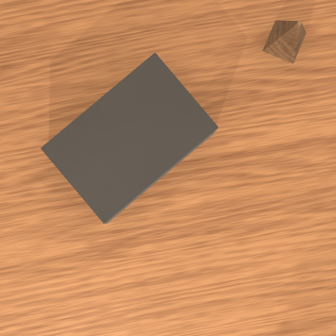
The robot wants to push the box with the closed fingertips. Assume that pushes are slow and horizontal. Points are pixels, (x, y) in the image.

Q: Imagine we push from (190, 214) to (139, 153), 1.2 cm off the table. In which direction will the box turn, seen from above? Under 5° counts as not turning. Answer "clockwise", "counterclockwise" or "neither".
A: neither
